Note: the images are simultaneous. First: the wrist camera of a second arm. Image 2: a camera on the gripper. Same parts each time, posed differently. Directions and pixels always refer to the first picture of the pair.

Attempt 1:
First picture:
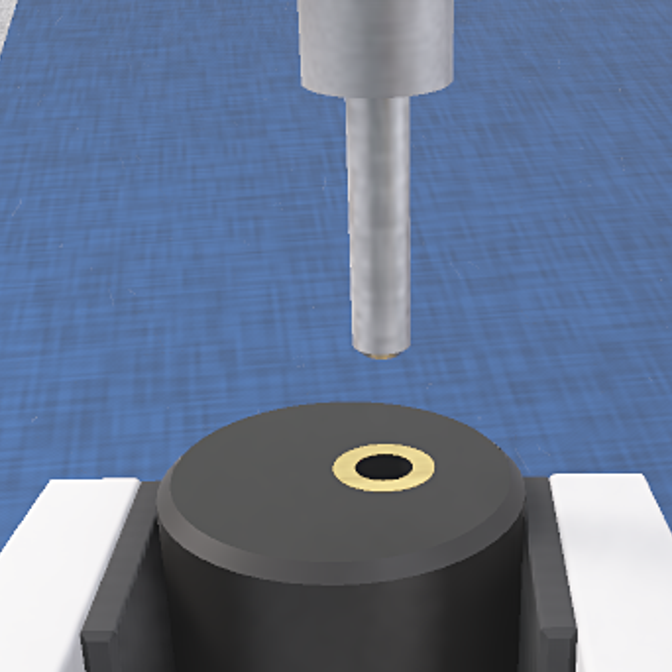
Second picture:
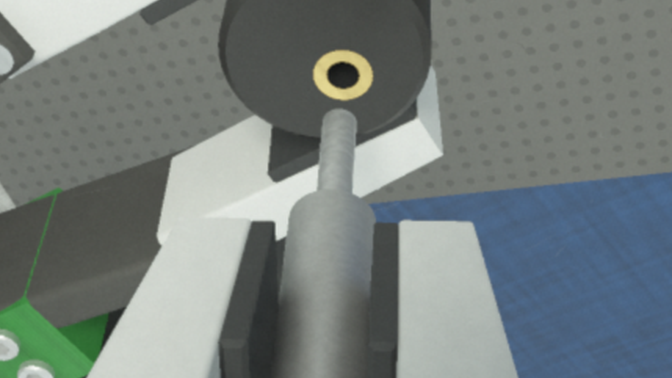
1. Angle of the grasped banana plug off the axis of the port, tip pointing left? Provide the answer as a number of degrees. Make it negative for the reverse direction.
0

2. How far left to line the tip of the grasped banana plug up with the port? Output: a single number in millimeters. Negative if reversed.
0
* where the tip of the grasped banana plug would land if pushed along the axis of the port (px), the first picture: [383, 467]
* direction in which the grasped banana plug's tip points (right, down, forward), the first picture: [0.02, 0.85, 0.52]

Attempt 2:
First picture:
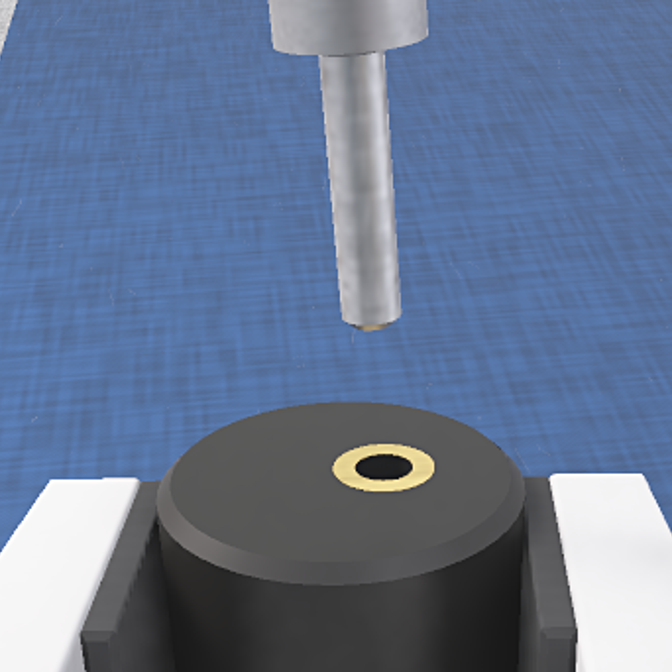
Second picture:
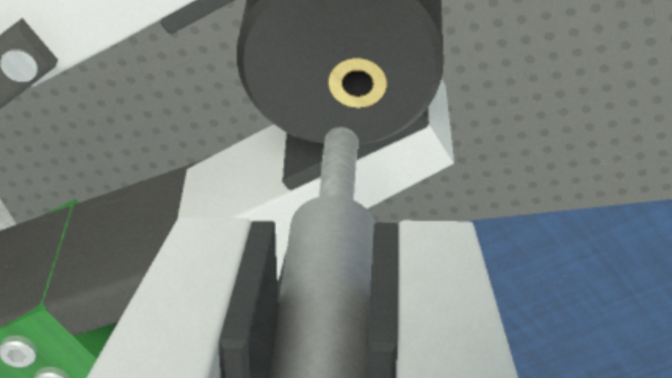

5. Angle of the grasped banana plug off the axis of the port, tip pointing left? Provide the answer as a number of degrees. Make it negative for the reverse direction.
-3

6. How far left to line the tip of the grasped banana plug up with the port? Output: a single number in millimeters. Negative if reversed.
-1
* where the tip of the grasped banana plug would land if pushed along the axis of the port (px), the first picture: [375, 477]
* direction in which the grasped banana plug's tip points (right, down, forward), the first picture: [0.07, 0.86, 0.50]
